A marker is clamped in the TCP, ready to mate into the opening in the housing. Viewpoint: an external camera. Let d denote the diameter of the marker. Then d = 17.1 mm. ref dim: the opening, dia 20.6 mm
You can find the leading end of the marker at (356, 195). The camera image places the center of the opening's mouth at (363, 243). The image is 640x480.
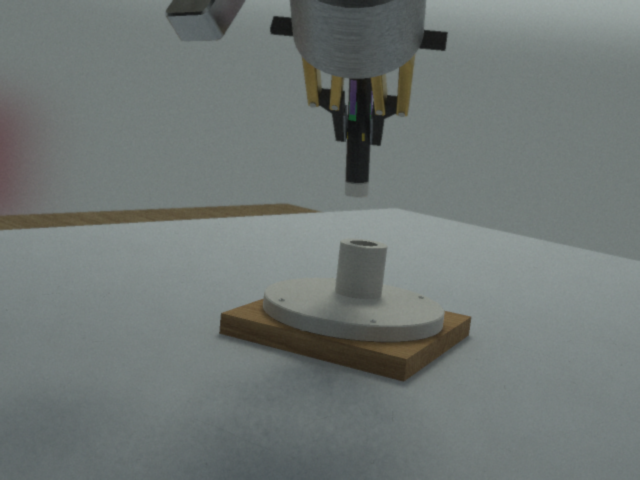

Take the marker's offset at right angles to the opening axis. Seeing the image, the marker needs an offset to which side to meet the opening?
The right
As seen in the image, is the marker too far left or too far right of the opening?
Too far left
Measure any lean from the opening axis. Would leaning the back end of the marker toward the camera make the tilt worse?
Yes
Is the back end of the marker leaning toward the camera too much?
Yes
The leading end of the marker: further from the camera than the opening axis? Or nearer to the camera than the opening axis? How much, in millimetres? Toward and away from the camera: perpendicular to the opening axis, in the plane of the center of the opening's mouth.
Hard to tell from this view: somewhere between 1.0 mm further and 19.0 mm further. A closer look or another angle would help.
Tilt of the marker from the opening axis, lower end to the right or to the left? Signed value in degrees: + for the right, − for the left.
3.8
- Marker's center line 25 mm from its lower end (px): (357, 161)
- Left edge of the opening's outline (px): (349, 241)
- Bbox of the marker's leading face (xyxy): [346, 193, 366, 197]
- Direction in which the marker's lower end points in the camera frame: [-0.03, 0.96, 0.27]
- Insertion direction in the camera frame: [-0.10, 0.98, 0.18]
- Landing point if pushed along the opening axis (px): (351, 240)
